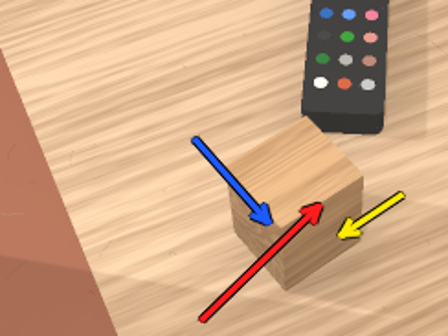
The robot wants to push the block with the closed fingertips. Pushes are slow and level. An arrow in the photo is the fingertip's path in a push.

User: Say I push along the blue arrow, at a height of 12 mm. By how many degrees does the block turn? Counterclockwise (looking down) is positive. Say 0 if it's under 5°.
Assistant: 51
